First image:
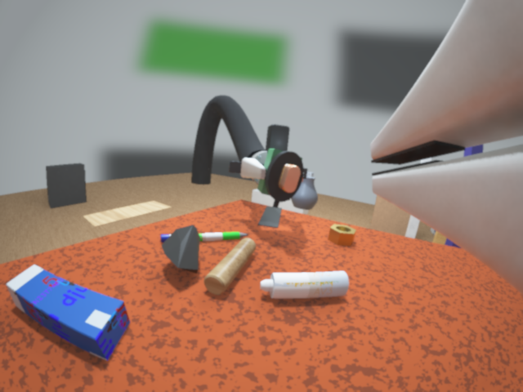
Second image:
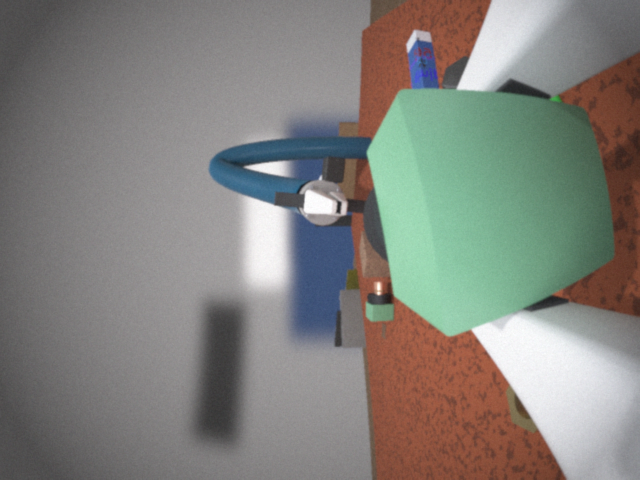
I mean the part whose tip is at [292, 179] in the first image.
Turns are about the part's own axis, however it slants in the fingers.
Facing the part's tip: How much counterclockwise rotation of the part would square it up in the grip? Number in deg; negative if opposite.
11
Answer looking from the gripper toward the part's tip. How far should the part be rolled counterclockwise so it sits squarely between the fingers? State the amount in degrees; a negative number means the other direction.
-11
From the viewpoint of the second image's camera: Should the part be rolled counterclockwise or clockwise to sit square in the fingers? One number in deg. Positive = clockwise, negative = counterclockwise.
11
